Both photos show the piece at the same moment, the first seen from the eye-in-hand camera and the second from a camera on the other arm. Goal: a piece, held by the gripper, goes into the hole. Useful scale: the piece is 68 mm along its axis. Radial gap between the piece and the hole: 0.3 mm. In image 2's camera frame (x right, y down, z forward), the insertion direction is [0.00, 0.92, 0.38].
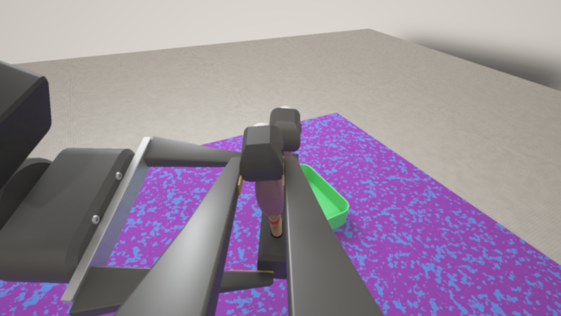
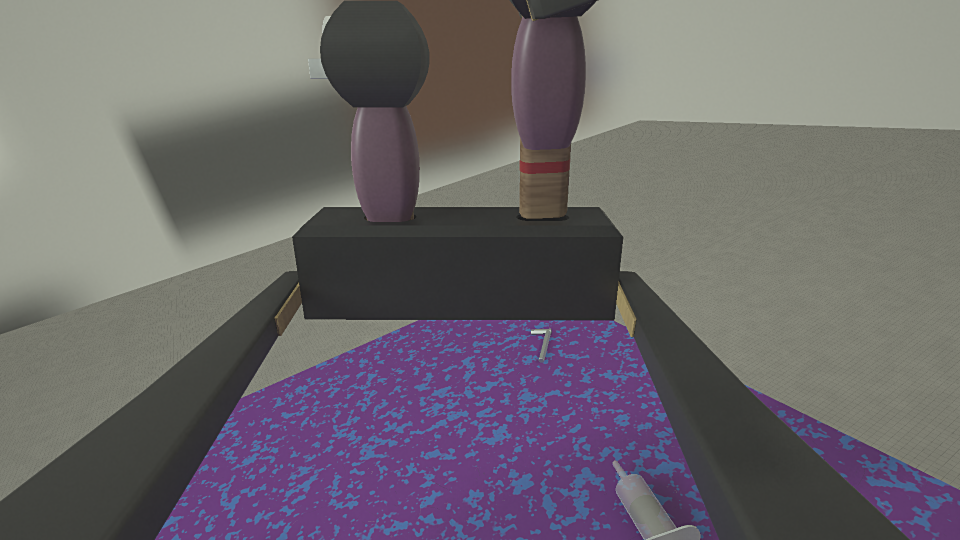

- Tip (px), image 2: (543, 213)
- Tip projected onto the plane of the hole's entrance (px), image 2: (543, 217)
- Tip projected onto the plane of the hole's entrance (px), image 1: (277, 228)

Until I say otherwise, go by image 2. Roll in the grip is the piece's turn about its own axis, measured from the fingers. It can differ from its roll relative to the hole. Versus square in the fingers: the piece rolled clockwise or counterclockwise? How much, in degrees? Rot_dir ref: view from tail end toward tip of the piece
0°
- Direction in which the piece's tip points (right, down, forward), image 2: [0.03, 0.84, 0.54]

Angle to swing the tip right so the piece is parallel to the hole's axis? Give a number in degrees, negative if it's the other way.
-1
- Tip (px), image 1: (277, 227)
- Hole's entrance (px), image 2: (542, 217)
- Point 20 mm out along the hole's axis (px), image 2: (546, 137)

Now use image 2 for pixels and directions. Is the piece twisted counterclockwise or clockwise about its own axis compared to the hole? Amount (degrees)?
3° counterclockwise
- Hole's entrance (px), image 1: (277, 227)

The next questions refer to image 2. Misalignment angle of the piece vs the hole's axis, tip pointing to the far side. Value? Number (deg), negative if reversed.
10
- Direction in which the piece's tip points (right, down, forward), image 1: [0.10, 0.70, 0.70]
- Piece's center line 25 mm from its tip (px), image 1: (271, 199)
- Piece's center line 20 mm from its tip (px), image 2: (545, 137)

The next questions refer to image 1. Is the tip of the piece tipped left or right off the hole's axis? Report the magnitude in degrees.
10° right

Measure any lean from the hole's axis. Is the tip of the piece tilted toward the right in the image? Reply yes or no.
yes
